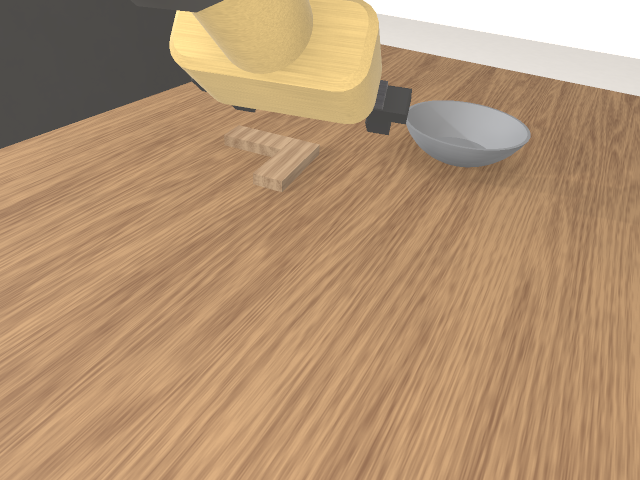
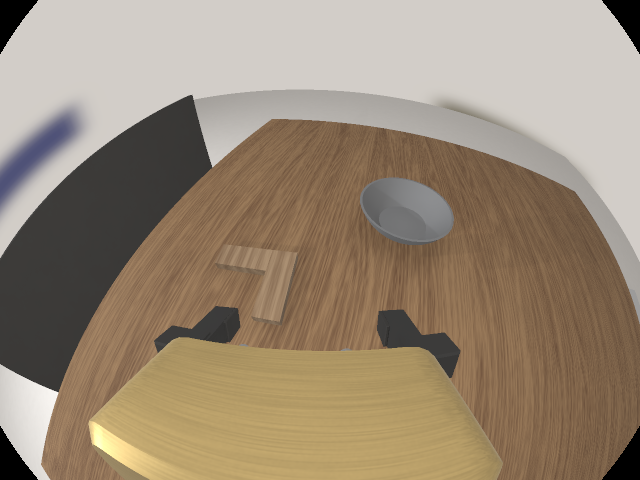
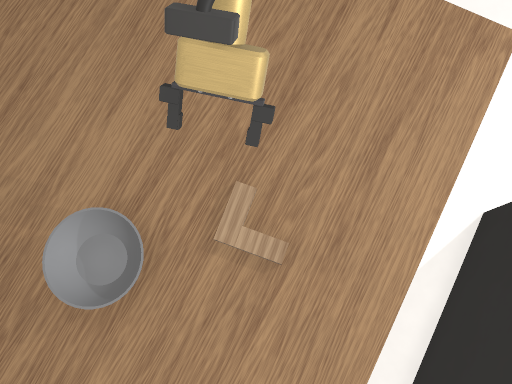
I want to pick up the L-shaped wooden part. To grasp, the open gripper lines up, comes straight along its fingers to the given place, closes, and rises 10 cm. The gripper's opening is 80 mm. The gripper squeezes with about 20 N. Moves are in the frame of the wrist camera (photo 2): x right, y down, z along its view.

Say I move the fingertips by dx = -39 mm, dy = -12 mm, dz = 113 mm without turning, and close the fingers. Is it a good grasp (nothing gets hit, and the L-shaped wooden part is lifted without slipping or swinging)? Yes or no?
Yes

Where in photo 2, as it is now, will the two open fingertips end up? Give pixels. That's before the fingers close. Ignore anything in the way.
[240, 271] and [313, 272]
